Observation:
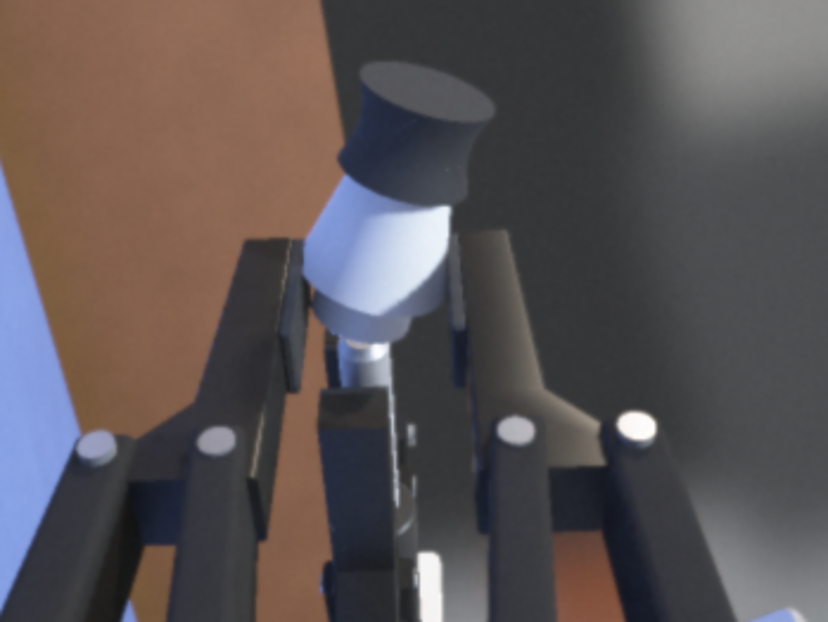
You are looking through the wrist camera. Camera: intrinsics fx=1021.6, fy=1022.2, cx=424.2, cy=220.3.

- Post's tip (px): [362, 337]
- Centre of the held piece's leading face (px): [359, 314]
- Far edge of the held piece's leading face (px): [355, 287]
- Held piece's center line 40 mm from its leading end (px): [424, 102]
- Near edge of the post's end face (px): [363, 349]
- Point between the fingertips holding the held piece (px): [377, 264]
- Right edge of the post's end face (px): [378, 336]
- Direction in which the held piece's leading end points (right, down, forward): [-0.28, 0.86, 0.44]
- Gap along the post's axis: 9 mm
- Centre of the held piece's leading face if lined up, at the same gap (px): [359, 301]
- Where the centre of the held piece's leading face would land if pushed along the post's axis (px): [362, 351]
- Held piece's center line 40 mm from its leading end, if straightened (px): [342, 112]
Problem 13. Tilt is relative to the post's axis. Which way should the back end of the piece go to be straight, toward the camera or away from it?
Toward the camera, by 8°.
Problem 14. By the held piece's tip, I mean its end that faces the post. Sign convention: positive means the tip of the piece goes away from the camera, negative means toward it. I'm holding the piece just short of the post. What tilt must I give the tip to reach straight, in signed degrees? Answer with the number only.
8
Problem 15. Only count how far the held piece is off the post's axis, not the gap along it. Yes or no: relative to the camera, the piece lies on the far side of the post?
No
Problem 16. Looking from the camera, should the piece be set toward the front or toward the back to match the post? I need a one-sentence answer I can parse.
It should be set toward the back.
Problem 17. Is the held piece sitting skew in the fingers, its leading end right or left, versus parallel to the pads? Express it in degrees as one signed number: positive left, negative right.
18
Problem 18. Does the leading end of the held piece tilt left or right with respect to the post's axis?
Left
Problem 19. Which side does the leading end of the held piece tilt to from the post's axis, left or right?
Left
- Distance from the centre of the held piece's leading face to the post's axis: 4 mm
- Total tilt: 20°
